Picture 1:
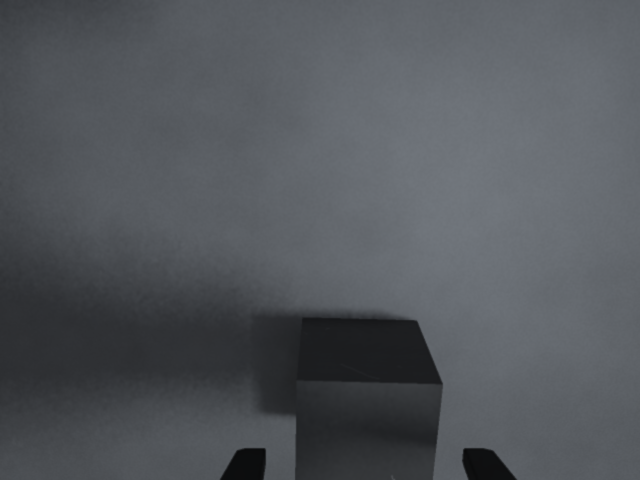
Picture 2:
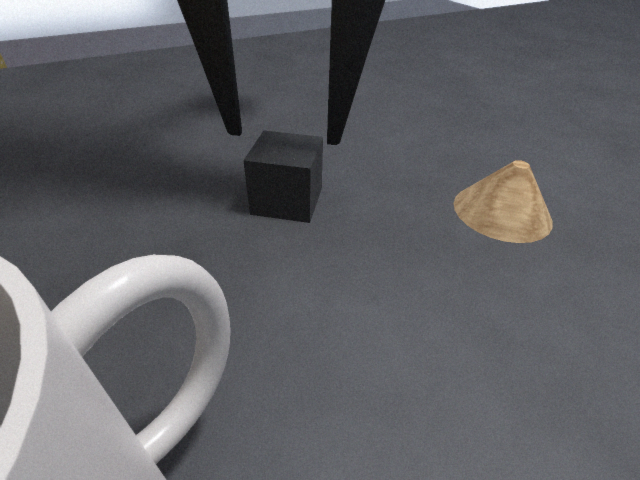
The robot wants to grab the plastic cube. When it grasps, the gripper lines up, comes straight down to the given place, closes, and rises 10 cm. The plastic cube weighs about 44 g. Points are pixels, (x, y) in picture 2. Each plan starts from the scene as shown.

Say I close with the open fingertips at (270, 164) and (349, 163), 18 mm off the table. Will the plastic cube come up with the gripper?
No

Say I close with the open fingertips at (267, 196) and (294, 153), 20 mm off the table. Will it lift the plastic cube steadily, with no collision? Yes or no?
Yes

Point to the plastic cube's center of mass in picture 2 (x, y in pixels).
(286, 175)

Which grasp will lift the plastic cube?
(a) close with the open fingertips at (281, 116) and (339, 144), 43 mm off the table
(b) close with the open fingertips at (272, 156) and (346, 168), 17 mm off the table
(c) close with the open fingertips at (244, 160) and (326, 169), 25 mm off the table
(c)

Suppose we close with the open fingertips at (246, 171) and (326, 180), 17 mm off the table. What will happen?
It's held firmly, and lifts cleanly.

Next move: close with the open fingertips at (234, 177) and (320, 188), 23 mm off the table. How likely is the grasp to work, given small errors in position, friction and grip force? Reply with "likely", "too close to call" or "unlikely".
likely

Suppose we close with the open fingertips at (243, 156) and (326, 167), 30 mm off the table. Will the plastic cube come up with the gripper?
Yes.

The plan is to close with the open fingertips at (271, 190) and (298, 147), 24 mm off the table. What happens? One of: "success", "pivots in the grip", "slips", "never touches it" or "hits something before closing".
success
